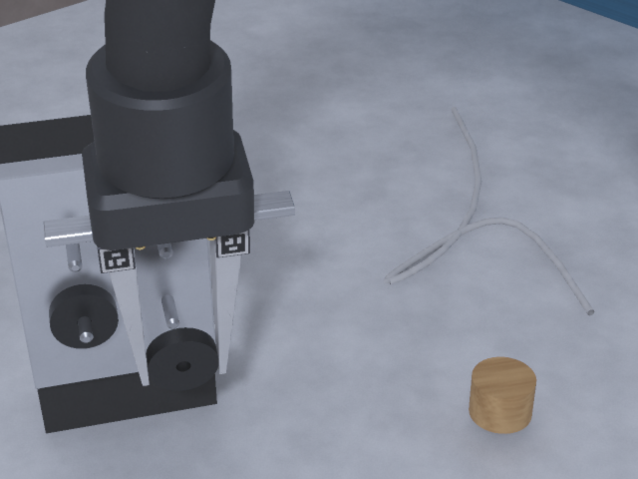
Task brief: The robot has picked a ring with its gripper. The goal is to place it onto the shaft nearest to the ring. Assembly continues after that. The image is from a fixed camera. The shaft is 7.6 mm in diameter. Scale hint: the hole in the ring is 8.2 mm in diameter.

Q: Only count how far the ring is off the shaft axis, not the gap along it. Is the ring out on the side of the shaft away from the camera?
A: No
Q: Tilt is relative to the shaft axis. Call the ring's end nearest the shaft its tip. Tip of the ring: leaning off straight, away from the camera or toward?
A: Toward
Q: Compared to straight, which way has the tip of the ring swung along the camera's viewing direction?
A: Toward the camera
